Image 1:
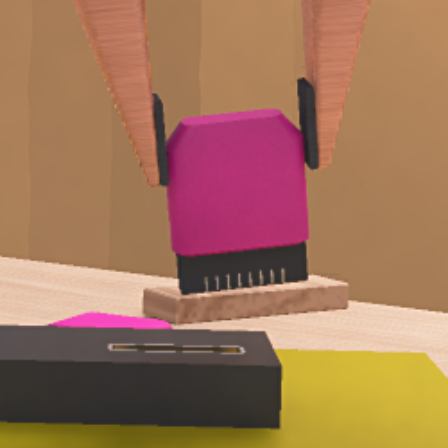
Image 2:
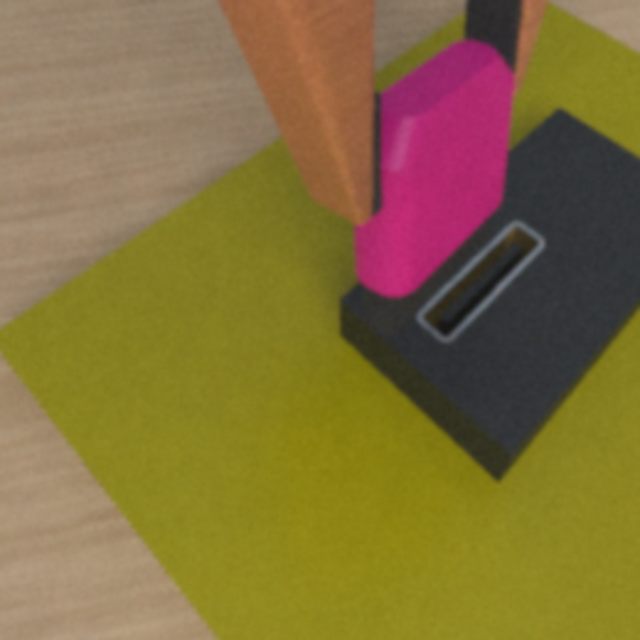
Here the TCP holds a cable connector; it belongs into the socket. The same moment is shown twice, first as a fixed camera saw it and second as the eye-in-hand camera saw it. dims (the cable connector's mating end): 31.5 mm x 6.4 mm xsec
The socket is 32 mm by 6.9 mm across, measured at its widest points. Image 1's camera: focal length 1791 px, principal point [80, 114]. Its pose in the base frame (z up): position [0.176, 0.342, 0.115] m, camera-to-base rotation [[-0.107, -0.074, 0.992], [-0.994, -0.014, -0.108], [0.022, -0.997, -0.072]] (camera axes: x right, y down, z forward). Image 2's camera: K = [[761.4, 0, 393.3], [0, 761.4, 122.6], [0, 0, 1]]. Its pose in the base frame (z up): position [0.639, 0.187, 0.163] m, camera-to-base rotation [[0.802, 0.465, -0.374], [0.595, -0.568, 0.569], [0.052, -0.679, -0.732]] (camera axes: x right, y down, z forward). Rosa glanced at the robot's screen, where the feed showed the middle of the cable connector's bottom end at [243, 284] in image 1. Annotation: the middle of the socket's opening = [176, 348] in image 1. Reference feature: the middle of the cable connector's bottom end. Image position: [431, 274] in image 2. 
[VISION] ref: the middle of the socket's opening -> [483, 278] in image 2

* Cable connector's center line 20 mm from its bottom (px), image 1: [237, 206]
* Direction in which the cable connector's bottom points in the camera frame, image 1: [0.09, 0.97, 0.24]
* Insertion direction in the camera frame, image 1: [-0.02, 1.00, 0.07]
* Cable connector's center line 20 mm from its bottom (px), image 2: [434, 190]
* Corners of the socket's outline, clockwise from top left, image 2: [419, 317], [516, 223], [542, 242], [446, 339]
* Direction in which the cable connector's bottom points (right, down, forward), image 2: [0.00, 0.81, 0.58]
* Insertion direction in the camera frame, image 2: [-0.05, 0.68, 0.73]
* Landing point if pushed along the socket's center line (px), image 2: [423, 320]
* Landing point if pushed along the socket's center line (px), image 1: [241, 352]
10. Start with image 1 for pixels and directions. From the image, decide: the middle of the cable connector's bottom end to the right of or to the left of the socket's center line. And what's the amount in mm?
16.0 mm right
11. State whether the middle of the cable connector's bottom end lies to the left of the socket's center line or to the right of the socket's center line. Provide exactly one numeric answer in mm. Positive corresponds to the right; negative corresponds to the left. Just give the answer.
16.0
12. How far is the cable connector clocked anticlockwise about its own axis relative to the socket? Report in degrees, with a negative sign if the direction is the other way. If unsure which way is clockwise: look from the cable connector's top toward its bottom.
5
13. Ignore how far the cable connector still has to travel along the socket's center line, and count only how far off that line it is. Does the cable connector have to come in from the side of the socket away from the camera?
No
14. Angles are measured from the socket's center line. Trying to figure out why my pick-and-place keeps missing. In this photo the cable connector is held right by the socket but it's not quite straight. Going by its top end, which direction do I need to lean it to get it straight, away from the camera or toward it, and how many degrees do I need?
Away from the camera, 10°
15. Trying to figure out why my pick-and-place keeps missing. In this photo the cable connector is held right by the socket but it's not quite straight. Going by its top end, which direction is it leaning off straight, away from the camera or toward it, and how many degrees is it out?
Toward the camera, 10°
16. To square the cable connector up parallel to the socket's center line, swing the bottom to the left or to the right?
Left
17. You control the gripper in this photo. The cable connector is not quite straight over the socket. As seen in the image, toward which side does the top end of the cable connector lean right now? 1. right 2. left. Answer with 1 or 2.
2
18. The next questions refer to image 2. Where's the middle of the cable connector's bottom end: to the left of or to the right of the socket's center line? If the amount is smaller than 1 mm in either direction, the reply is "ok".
Left
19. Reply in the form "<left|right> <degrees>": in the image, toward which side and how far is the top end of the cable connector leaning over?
left 6
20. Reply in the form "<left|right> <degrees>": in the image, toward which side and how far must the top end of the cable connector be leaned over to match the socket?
right 6
